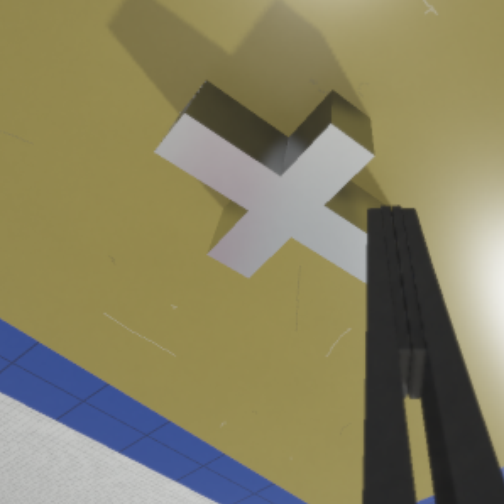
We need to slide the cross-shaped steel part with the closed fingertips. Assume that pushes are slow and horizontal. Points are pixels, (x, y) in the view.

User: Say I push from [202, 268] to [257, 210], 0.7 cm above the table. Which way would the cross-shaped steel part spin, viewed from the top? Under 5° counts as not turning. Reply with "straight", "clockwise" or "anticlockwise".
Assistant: straight
